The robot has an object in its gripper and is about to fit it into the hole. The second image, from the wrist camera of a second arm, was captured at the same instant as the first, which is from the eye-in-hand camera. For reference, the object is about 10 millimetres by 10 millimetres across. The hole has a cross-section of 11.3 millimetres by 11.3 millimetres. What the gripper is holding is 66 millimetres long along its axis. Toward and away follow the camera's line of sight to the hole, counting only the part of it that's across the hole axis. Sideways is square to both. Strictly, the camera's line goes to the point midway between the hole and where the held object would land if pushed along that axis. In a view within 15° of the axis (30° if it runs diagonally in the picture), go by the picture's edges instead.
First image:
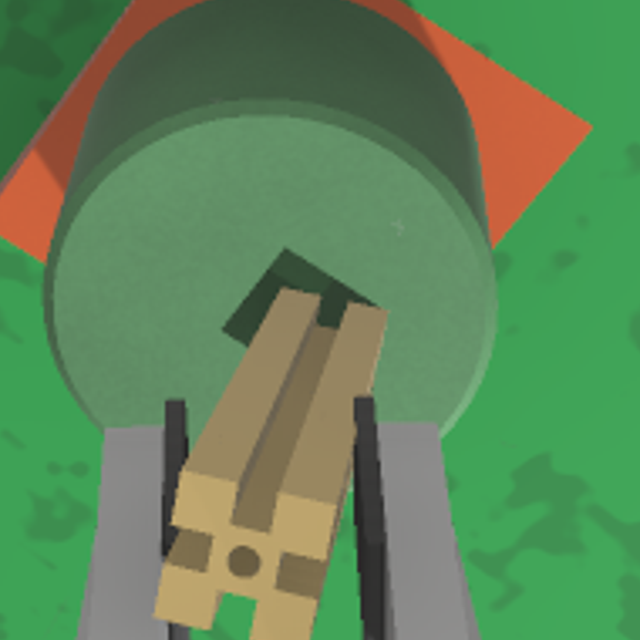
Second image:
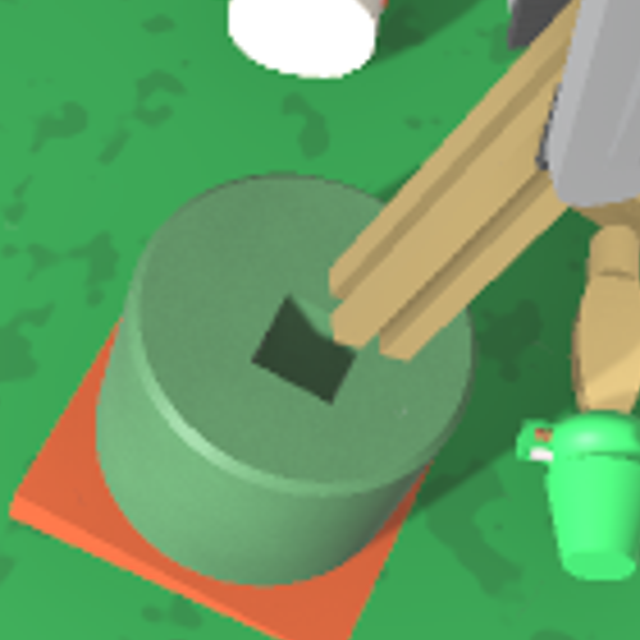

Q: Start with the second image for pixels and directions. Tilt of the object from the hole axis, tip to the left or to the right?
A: left
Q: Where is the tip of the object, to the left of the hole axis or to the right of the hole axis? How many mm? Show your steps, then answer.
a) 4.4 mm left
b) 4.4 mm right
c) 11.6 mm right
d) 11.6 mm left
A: Tip at [368, 315], hole at [309, 347]
Gap along the axis ≈ 13.3 mm
Pushed straight in, it lands at [340, 365]
Its miss has a component of 35.3 px to the right
Scale that way ≈ 8.05 px/mm
Offset = 35.3 / 8.05 = 4.4 mm
So: b
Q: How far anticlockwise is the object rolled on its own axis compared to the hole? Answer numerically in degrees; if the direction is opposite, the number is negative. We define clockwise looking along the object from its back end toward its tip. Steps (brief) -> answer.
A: Across its tip, its midline runs from [331, 304] to [404, 325]
Matched to the hole, that would run from [333, 291] to [402, 339]
So it's rolled about 25° anticlockwise
So: +25
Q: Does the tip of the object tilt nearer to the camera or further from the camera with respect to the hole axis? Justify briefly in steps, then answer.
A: Tip at [368, 315]
30 mm back along its center line: [513, 165]
If it were straight, that would be at [445, 177]
The difference has a component of 50.1 px further from the camera
At about 7.87 px/mm, that's 50.1 / 7.87 = 6.4 mm
Its back end leans asin(6.4 / 30) = 12° that way, so its tip points nearer to the camera
So: nearer
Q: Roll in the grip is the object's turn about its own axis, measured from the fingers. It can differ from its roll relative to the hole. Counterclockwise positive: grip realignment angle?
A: +12°
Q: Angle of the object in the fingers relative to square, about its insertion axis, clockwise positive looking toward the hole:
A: +12°
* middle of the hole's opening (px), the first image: [299, 318]
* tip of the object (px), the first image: [324, 350]
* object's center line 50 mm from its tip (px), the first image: [269, 494]
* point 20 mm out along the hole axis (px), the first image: [294, 419]
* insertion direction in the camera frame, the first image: [0.15, -0.39, 0.91]
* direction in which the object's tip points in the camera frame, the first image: [0.22, -0.12, 0.97]
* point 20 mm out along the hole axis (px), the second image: [350, 268]
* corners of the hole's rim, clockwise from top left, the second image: [288, 292], [367, 334], [331, 405], [250, 361]
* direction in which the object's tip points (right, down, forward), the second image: [-0.46, 0.45, 0.77]
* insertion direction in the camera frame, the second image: [-0.21, 0.39, 0.90]
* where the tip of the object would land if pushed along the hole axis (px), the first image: [326, 287]
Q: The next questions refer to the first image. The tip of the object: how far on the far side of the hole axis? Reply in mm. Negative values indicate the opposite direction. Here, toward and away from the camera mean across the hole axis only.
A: -3.6
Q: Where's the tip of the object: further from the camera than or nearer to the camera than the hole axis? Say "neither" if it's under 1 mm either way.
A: nearer
